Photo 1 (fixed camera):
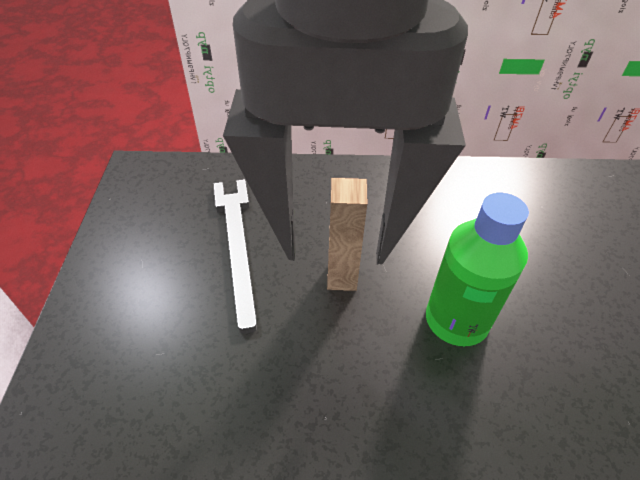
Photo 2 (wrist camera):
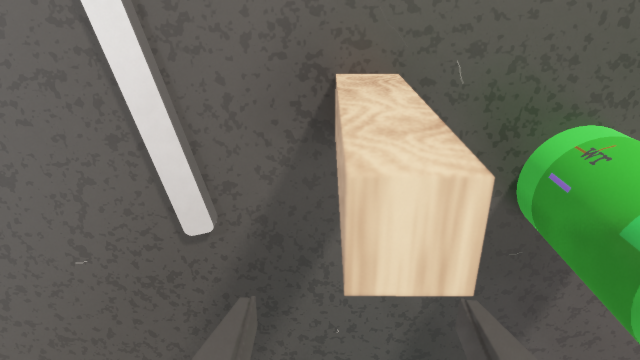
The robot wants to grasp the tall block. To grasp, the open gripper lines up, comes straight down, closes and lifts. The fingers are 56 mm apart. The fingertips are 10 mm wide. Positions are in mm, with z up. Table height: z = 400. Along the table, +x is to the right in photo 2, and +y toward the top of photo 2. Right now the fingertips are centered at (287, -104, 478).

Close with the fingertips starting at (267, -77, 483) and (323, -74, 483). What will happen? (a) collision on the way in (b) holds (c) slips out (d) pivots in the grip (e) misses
b
